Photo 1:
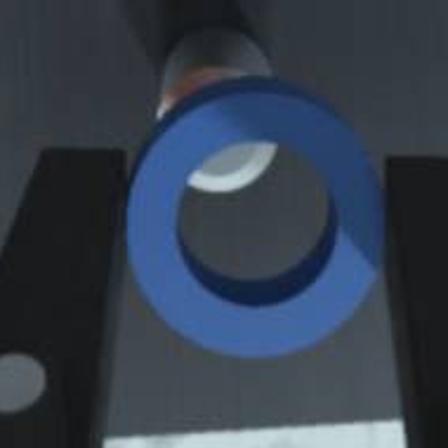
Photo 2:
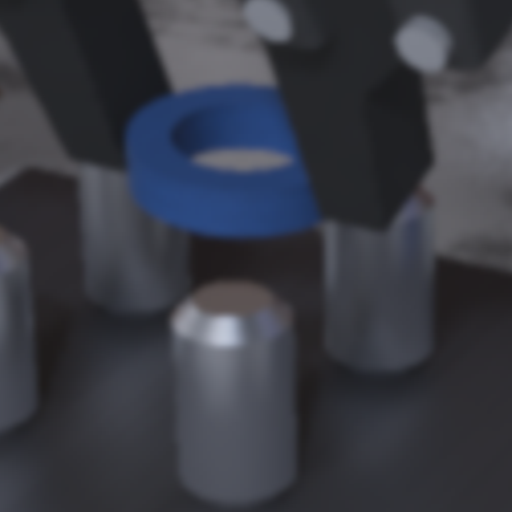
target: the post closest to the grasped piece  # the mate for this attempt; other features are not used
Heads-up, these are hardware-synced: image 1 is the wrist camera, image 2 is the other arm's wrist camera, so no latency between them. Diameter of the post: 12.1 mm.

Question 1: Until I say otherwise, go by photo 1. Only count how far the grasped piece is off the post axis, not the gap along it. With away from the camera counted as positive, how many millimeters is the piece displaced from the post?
1.7 mm

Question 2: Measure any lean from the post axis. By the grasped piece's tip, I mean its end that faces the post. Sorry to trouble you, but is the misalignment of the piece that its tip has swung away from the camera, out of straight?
No

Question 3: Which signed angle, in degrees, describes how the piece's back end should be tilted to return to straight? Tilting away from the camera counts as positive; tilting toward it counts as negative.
-2.9°
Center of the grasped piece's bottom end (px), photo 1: [251, 200]
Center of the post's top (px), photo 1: [217, 134]
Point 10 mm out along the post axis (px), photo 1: [217, 167]
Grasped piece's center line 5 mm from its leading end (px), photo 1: [257, 224]
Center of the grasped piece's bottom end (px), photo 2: [243, 182]
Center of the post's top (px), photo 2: [231, 299]
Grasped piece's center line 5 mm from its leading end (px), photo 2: [242, 136]
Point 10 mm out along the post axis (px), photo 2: [228, 207]
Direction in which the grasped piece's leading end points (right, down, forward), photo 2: [-0.05, 0.82, 0.56]
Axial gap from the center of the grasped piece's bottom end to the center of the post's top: 1.39 cm
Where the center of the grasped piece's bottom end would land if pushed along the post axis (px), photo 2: [247, 312]
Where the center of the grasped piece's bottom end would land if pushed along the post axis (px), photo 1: [247, 151]
